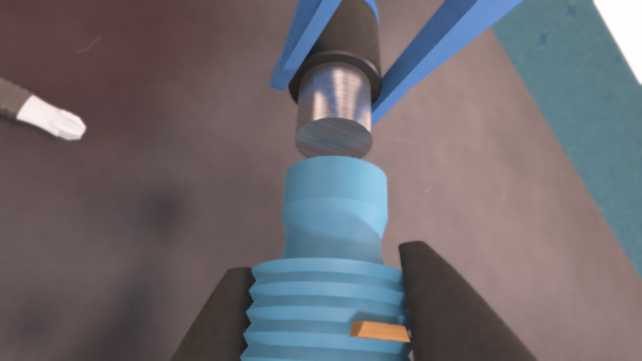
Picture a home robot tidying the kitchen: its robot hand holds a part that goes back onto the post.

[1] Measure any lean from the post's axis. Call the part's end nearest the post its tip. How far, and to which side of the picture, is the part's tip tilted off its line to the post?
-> 2° to the right

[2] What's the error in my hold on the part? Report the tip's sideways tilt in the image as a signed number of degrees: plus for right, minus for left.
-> 2°

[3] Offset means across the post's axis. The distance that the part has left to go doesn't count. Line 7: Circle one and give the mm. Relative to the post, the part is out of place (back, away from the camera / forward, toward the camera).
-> Back, away from the camera, 2 mm

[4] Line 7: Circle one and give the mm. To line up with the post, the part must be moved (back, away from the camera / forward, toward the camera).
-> Forward, toward the camera, 2 mm

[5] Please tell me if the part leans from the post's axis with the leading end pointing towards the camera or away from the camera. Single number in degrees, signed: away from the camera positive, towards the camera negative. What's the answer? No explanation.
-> -6

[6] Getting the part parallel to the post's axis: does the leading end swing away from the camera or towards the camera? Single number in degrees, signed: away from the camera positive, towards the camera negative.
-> 6
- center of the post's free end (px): (333,143)
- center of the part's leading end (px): (335,179)
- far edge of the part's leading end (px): (335,199)
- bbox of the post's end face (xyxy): [294, 117, 372, 164]
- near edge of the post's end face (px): (333,117)
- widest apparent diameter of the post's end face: 78 px
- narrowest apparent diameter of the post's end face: 47 px
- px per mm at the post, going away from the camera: 2.3
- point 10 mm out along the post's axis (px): (332,174)
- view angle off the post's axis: 53°
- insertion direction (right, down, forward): [0.03, -0.85, 0.53]
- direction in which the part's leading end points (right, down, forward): [0.06, -0.90, 0.43]
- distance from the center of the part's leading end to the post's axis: 2 mm
